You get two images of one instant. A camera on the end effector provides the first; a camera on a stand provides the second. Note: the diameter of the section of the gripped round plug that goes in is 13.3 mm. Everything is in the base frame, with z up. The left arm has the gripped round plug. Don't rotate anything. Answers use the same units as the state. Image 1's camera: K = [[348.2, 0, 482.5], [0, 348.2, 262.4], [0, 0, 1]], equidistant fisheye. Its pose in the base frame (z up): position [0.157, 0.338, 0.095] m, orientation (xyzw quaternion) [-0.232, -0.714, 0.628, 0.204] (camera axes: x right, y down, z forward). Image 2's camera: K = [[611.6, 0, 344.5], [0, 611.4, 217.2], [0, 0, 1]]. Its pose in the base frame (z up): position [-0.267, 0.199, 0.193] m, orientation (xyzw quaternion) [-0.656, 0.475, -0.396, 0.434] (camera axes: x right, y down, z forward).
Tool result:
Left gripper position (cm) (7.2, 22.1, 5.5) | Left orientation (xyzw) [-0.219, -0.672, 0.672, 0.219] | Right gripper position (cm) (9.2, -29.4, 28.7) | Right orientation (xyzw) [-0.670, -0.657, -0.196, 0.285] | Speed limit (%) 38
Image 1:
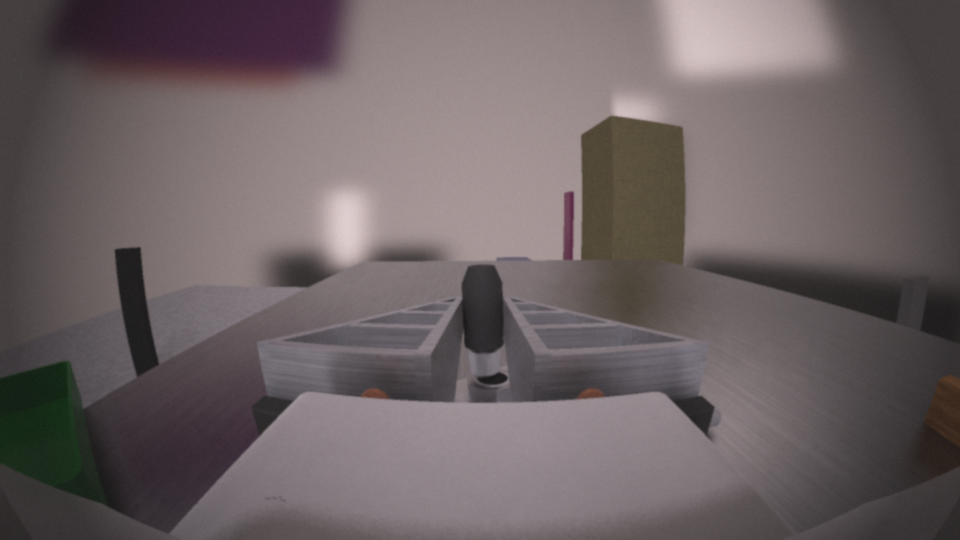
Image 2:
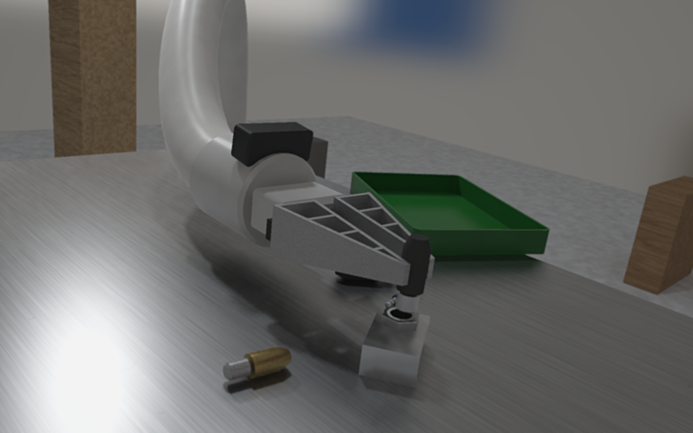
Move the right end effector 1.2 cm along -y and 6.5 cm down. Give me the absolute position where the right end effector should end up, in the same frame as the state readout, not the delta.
(9.2, -30.6, 22.2)
